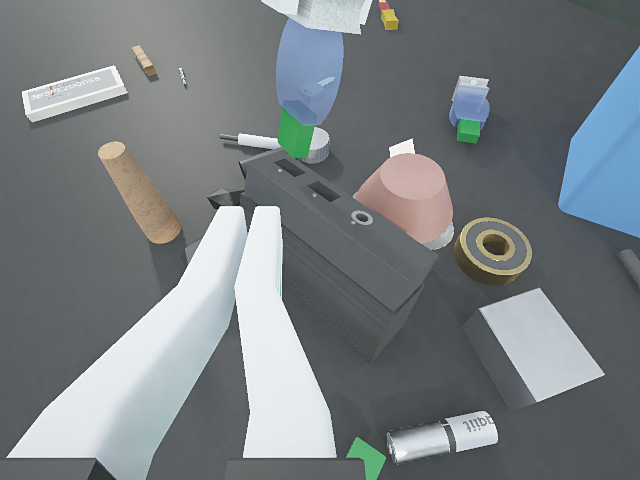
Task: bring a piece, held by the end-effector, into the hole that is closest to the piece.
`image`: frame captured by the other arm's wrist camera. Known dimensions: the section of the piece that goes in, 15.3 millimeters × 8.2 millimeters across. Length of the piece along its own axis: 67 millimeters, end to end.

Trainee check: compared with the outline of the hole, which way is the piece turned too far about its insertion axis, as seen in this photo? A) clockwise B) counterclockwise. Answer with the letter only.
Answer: A
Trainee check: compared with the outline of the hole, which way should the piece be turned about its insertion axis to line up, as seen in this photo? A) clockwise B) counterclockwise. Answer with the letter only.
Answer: B
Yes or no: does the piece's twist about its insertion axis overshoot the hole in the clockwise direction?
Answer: Yes
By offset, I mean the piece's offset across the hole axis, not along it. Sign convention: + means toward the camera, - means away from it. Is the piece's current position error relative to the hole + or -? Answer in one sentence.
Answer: The error is +.
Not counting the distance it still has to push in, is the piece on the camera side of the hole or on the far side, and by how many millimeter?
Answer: On the camera side, 5.6 mm.
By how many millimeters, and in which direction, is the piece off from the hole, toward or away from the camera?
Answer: 5.6 mm toward the camera
